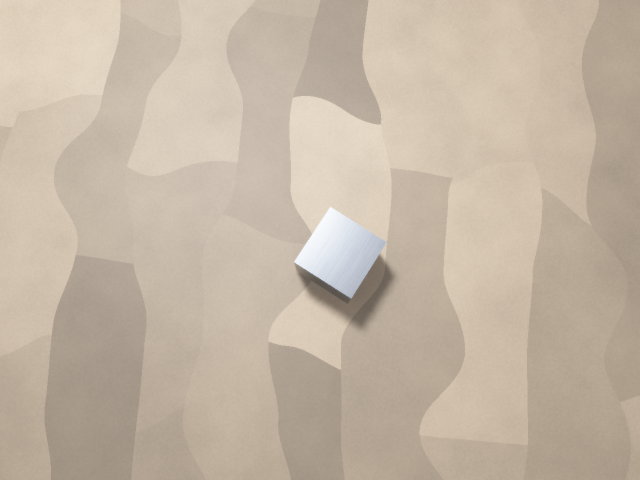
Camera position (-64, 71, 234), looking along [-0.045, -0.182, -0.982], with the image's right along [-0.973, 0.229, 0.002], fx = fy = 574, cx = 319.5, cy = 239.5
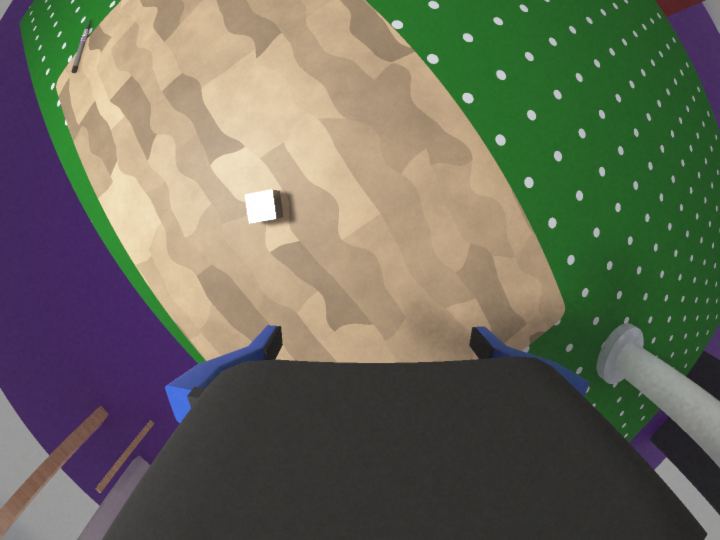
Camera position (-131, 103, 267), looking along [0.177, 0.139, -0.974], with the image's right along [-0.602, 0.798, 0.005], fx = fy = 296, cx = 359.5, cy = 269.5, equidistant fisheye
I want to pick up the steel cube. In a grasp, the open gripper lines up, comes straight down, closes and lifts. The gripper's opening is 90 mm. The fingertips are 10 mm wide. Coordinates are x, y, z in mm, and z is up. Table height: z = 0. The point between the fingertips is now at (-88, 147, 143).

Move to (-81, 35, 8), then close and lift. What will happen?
It's held firmly, and lifts cleanly.
